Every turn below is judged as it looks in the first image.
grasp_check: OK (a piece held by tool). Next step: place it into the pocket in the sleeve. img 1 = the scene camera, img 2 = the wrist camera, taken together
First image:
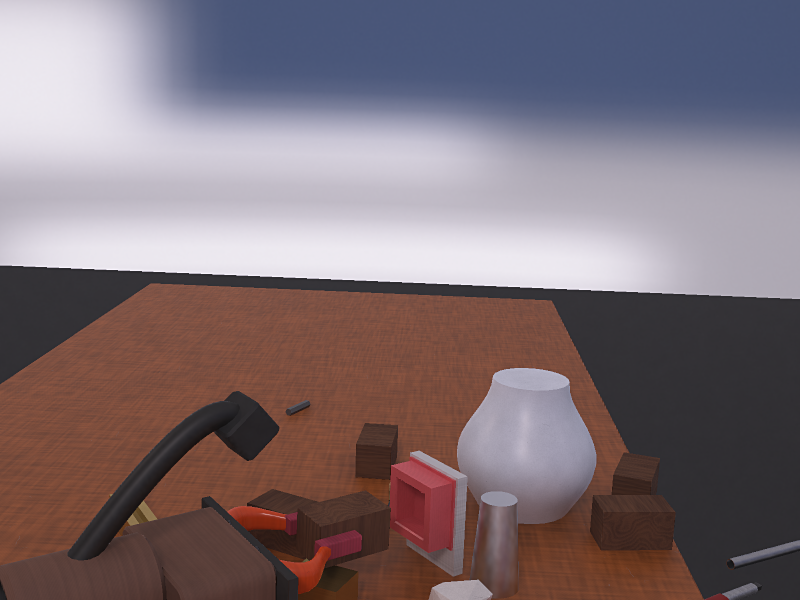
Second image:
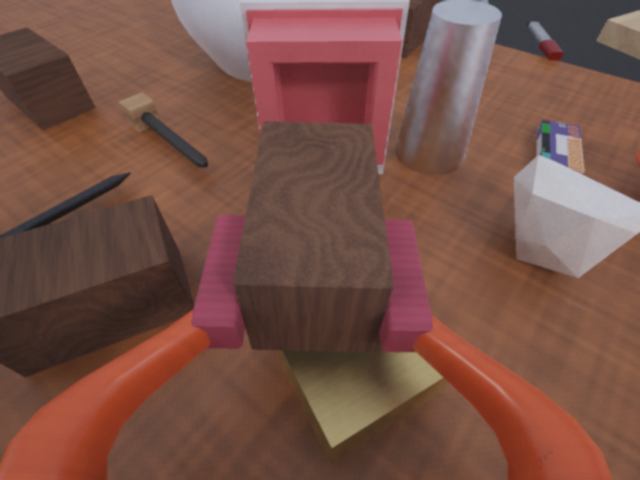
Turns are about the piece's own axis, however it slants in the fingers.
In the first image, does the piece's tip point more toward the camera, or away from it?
Away

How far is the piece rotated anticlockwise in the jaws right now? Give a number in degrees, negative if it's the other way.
0.0
